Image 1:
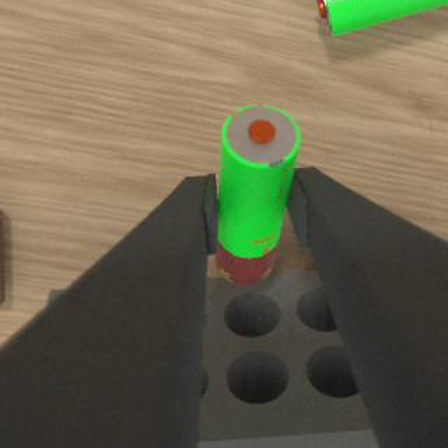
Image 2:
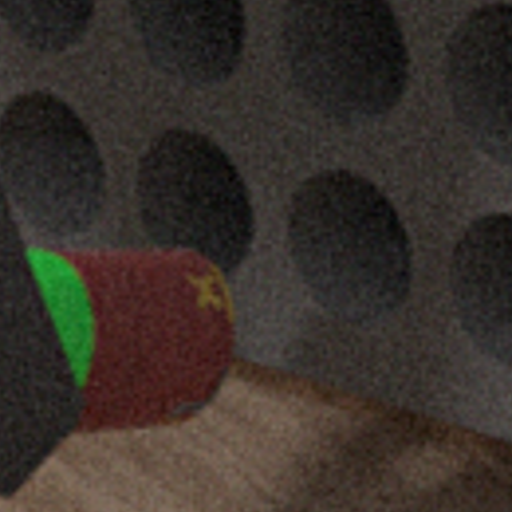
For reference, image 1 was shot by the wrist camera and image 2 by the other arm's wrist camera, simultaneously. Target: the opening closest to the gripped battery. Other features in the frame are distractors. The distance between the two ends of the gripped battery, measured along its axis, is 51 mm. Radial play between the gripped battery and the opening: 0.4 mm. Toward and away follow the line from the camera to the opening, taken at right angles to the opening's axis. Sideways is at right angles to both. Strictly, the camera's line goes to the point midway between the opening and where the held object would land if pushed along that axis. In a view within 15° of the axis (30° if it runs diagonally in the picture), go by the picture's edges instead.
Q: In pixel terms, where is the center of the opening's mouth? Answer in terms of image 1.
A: (251, 314)
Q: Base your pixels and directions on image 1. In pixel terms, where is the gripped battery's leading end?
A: (244, 258)
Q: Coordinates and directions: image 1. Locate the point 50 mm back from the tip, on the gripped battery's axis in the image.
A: (261, 133)
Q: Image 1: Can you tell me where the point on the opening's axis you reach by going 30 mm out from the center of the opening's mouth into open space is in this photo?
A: (245, 229)
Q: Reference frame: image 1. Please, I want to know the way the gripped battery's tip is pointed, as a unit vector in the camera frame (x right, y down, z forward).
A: [-0.04, 0.56, 0.83]
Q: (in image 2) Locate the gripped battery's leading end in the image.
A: (178, 336)
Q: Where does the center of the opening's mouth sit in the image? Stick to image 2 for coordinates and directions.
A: (349, 247)
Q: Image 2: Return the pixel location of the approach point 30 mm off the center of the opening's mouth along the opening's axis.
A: (85, 382)
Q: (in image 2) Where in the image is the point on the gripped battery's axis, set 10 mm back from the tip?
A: (78, 341)
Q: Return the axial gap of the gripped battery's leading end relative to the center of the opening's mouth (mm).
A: 21.1 mm
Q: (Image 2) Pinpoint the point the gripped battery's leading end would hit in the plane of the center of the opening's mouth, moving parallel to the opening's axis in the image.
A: (357, 245)
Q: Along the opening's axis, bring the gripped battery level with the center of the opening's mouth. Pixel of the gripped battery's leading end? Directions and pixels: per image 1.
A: (248, 316)
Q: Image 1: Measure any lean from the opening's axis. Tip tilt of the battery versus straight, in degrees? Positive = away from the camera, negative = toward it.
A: +19°
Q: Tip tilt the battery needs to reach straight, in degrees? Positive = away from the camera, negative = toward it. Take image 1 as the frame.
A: -19°
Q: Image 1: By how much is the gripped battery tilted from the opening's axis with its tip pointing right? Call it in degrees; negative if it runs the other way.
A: -6
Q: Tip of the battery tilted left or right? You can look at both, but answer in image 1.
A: Left
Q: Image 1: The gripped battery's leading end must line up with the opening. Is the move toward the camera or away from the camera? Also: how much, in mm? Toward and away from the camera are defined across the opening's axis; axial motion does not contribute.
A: away, 0.5 mm
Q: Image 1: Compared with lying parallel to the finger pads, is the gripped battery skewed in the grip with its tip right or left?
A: left
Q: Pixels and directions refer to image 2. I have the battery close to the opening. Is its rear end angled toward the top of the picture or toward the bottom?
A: Top
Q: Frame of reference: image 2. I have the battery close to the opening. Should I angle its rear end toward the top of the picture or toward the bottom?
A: Bottom
